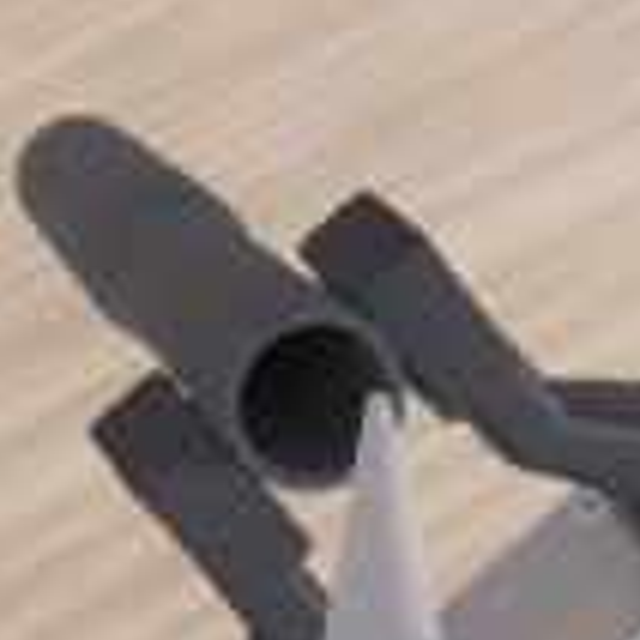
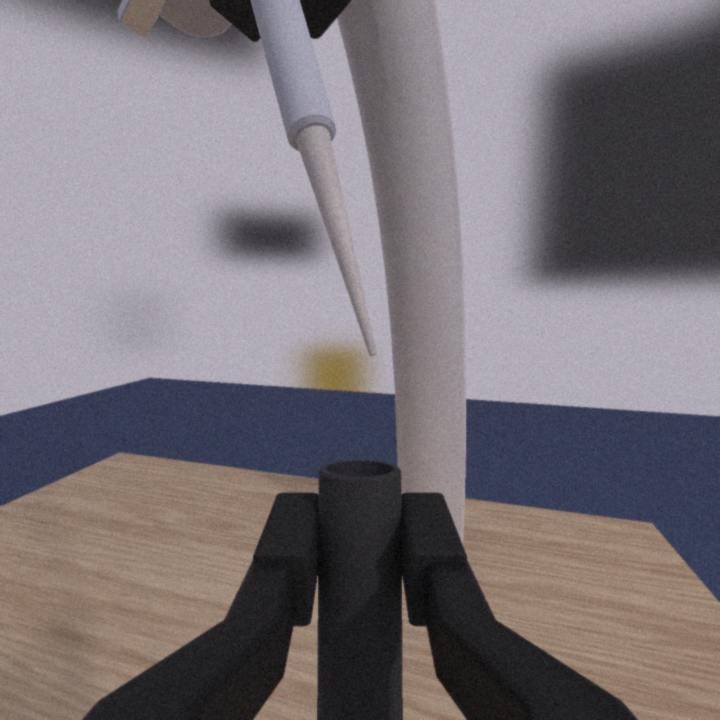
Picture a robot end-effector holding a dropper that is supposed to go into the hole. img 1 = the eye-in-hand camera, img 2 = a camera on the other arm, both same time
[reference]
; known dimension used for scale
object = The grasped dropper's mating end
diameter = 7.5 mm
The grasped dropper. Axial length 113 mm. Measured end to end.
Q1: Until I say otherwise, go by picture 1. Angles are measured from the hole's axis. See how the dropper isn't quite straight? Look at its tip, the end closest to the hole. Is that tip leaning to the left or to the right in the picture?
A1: Right
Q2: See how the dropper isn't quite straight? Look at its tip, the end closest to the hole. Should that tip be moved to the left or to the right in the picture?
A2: Left
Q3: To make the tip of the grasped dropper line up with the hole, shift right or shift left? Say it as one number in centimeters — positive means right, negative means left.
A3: 0.0
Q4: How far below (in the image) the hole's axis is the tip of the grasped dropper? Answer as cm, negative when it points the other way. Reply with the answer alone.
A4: -0.5
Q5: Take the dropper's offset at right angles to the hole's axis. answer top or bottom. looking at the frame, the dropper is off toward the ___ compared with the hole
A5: top
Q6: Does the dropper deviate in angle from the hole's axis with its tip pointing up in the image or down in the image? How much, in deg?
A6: Up, 6.3°
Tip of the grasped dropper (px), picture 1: (378, 401)
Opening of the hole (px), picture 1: (315, 401)
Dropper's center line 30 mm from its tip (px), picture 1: (380, 567)
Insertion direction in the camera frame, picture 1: [-0.27, -0.20, 0.94]
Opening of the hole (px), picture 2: (360, 468)
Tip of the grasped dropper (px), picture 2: (373, 355)
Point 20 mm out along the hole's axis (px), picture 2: (360, 362)
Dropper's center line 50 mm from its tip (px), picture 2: (313, 138)
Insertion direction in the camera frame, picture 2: [0.00, 1.00, -0.06]
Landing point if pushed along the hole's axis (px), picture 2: (373, 463)
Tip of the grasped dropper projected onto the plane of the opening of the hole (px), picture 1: (310, 344)
